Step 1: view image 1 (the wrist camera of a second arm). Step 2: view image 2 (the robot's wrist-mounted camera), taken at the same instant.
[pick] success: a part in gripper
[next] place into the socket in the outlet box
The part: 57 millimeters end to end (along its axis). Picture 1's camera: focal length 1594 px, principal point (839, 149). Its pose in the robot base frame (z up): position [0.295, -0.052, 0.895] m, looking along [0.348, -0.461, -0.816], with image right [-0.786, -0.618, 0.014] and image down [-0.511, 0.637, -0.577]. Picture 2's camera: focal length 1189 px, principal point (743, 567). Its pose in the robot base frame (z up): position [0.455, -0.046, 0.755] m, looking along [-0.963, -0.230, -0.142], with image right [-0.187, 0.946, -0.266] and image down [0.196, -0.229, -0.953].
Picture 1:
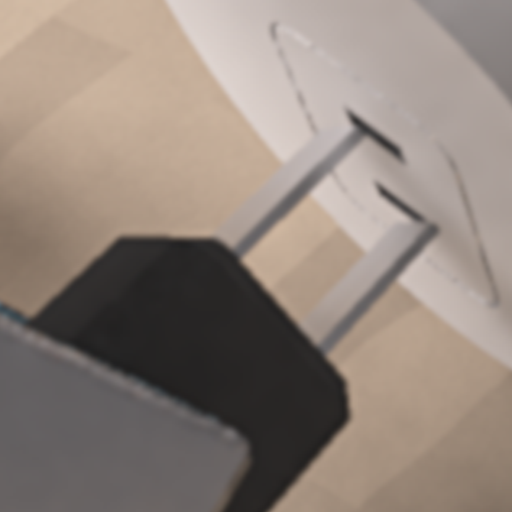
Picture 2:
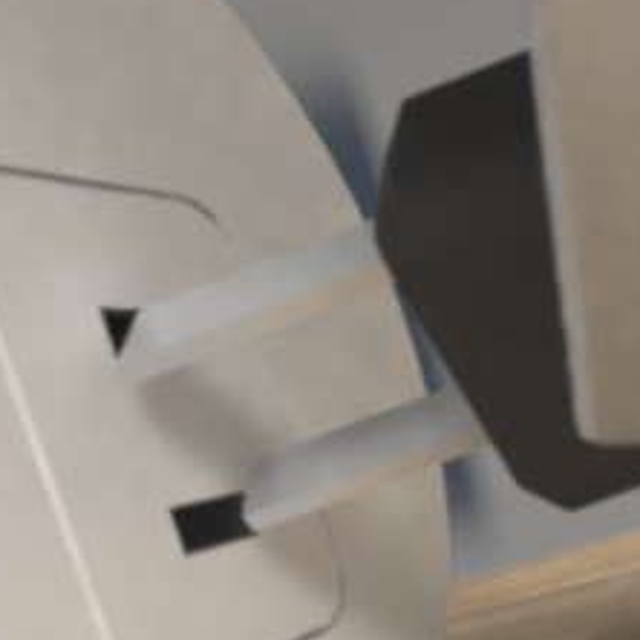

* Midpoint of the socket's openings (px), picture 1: (389, 172)
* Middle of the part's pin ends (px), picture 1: (383, 178)
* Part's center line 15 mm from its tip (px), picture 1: (280, 283)
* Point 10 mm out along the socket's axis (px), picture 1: (312, 238)
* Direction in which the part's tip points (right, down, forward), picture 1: [0.49, -0.66, 0.57]
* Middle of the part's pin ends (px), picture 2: (194, 426)
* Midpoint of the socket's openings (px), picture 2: (183, 428)
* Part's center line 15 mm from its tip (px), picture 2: (404, 346)
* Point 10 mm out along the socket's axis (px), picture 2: (316, 388)
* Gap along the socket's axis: 1 mm
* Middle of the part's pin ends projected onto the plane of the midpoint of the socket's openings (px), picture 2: (184, 429)
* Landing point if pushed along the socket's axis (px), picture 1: (389, 173)
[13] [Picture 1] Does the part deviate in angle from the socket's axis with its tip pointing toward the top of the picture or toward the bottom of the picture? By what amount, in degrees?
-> 5 degrees up
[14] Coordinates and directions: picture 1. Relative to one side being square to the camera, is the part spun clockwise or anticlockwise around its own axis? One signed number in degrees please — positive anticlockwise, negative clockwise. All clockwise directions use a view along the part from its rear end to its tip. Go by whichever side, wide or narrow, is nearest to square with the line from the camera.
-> -22
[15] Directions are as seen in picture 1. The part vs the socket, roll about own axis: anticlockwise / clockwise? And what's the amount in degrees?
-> 35 degrees anticlockwise
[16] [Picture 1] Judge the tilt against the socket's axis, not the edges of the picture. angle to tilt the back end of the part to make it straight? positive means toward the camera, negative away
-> -9°
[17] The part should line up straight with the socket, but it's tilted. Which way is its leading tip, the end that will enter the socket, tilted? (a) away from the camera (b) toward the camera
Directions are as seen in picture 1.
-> a
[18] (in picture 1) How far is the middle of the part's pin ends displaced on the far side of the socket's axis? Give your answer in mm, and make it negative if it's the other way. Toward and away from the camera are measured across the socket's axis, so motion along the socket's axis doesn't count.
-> 0
